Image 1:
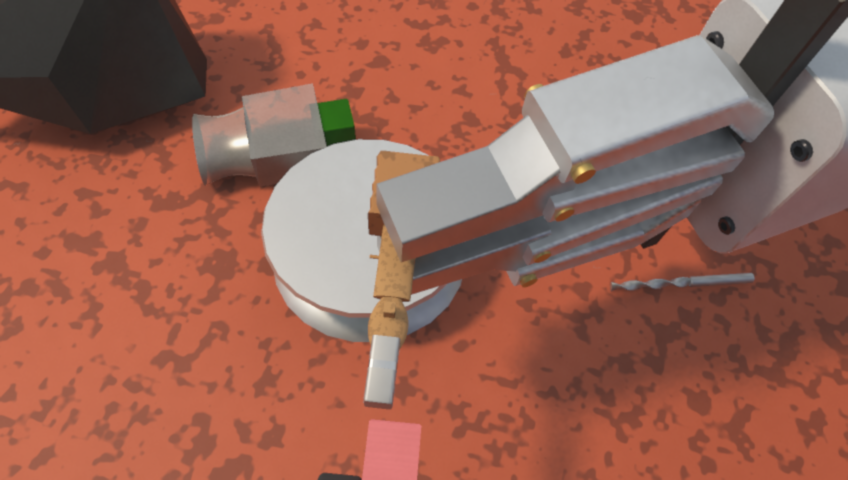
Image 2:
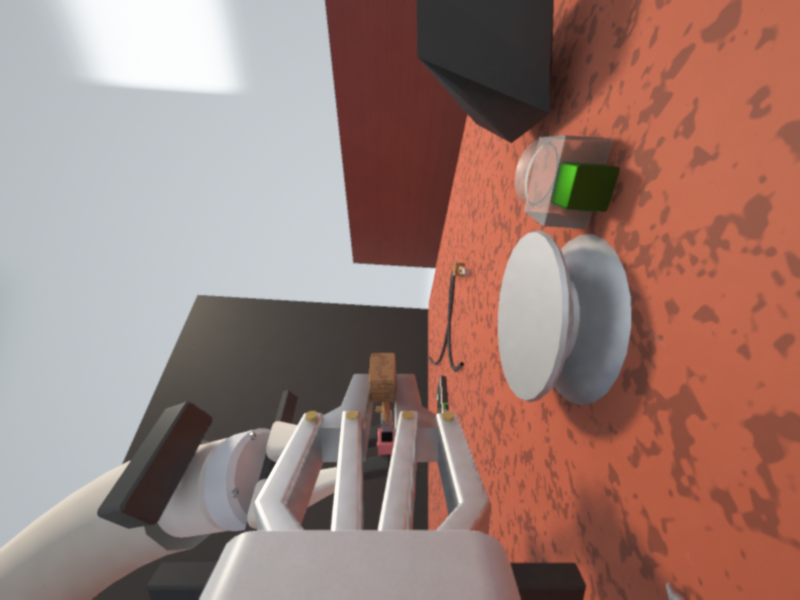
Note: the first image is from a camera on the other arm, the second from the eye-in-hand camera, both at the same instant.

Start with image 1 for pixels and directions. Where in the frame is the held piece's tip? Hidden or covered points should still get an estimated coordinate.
(377, 405)

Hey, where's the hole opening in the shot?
(394, 426)

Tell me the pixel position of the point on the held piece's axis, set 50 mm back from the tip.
(405, 191)

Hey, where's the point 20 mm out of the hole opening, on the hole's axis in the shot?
(404, 329)

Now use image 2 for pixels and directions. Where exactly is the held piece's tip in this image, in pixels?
(387, 426)

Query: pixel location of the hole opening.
(386, 436)

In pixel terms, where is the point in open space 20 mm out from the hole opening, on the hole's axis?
(385, 418)

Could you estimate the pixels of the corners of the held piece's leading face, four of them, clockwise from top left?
(382, 421), (392, 421), (392, 431), (382, 431)

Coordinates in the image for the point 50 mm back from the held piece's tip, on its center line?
(382, 375)

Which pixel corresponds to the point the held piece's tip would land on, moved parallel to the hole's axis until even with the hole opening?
(387, 430)

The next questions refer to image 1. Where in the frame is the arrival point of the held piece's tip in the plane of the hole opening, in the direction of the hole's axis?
(375, 425)

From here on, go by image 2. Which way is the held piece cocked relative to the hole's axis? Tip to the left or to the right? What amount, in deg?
right, 0.9°

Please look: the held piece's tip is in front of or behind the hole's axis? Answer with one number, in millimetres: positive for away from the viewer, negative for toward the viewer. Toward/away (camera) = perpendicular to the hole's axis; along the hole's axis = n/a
4

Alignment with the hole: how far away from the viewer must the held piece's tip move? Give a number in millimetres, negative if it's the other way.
-4

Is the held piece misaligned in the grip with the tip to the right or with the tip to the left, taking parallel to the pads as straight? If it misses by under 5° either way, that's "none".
none

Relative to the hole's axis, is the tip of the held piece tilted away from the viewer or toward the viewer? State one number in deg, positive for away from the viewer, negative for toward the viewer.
0.6

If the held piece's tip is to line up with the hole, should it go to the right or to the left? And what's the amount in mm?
left, 1 mm

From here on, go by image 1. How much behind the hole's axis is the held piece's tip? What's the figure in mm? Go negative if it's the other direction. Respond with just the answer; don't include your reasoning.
0

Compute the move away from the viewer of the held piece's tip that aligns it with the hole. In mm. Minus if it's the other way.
0
